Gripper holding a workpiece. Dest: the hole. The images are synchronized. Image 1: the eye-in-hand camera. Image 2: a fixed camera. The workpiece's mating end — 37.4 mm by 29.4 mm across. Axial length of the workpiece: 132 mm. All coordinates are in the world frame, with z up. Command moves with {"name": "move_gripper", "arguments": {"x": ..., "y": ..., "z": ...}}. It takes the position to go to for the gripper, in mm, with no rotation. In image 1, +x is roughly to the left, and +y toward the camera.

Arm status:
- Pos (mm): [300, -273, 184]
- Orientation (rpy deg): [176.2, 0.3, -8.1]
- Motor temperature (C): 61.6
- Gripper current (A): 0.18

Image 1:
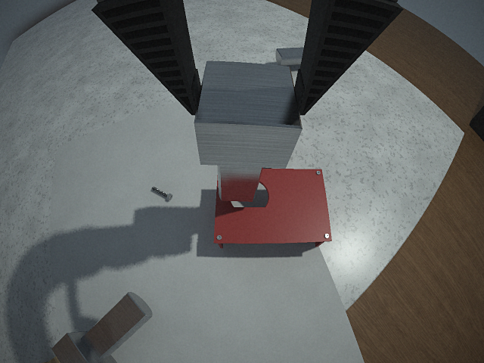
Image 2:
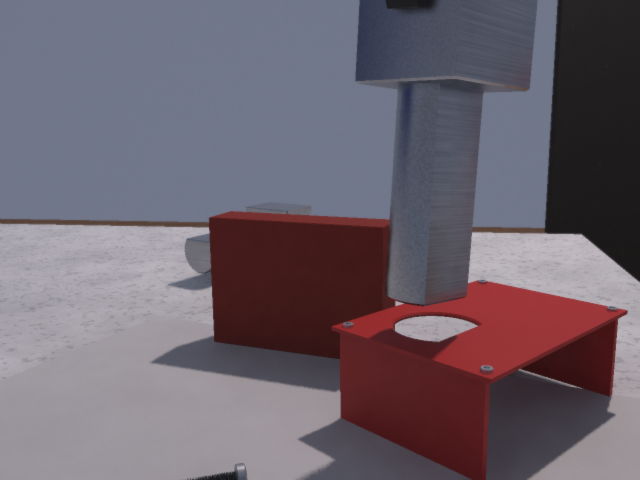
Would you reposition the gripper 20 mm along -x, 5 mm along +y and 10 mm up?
{"name": "move_gripper", "arguments": {"x": 280, "y": -268, "z": 194}}
